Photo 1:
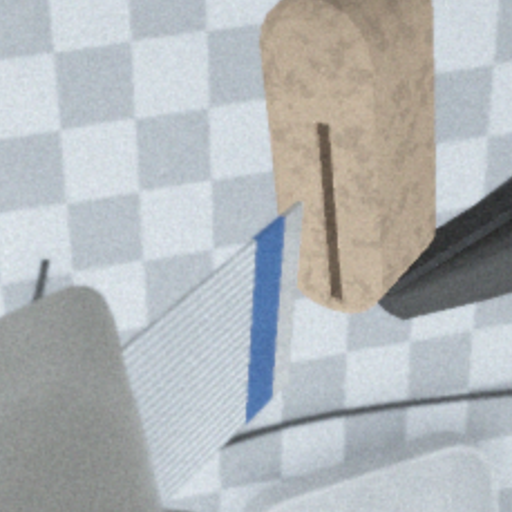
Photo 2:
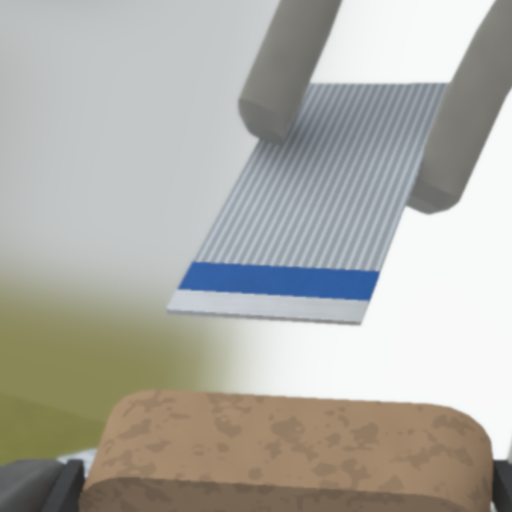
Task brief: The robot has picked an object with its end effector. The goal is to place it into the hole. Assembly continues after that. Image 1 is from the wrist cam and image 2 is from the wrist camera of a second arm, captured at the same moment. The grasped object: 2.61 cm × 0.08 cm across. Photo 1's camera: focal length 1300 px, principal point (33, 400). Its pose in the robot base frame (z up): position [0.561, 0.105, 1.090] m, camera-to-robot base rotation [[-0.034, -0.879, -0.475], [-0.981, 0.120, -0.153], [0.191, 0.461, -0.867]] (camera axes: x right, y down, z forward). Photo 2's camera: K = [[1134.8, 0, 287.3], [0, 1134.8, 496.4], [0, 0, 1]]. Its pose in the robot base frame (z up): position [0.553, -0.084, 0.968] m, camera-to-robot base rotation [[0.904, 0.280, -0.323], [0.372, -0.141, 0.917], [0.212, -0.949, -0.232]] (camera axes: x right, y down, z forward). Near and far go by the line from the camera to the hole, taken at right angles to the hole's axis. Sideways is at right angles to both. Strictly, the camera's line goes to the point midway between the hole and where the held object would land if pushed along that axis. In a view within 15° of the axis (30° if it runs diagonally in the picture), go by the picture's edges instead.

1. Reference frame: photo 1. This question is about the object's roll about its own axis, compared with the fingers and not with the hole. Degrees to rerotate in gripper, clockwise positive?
-28°
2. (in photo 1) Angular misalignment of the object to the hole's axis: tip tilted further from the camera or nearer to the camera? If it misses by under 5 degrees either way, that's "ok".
further
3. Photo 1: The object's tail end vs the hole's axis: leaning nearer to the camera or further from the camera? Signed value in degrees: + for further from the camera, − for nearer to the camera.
-8
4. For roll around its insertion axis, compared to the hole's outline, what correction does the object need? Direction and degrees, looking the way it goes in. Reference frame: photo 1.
Counterclockwise 5°
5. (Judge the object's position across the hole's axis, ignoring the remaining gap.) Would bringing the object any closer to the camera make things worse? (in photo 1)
Yes
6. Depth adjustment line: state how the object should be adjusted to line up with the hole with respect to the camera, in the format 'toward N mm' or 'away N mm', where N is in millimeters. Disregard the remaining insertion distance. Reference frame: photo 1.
away 2 mm
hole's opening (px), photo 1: (328, 216)
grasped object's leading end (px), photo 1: (292, 296)
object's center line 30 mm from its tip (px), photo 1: (149, 426)
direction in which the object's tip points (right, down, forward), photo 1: [0.63, -0.51, 0.59]
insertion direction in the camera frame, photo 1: [0.64, -0.61, 0.47]
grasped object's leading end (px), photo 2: (261, 317)
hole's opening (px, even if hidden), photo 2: (250, 421)
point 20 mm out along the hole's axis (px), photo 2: (276, 318)
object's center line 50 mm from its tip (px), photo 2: (358, 106)
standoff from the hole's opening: 15 mm
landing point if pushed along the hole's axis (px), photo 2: (240, 396)
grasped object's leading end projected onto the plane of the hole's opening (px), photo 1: (357, 229)
